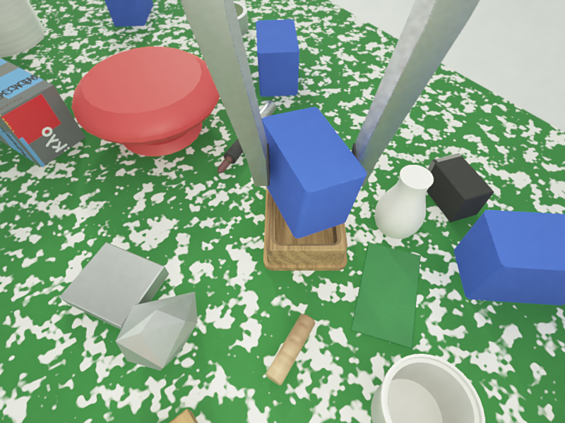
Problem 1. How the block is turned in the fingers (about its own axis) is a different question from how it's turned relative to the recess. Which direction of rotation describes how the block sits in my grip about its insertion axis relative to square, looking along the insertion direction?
Counterclockwise
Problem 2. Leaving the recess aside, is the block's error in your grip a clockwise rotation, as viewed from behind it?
No
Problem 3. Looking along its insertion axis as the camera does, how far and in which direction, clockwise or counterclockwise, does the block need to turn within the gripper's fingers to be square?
It needs to turn 24.8° clockwise in the fingers.
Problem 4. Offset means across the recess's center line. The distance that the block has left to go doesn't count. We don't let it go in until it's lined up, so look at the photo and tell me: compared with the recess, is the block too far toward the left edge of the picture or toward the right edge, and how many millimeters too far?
Toward the left edge, 2.5 mm
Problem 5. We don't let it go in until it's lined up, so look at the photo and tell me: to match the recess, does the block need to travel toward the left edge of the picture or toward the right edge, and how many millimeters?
Toward the right edge, 2.5 mm
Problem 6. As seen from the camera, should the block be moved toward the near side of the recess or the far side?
near
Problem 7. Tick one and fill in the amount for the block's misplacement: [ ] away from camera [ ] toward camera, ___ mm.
Away from camera, 1.2 mm
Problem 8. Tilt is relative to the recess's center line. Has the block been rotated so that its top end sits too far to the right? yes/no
yes
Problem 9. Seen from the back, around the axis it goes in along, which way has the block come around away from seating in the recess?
Counterclockwise
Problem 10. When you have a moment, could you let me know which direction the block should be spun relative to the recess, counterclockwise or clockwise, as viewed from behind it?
Clockwise
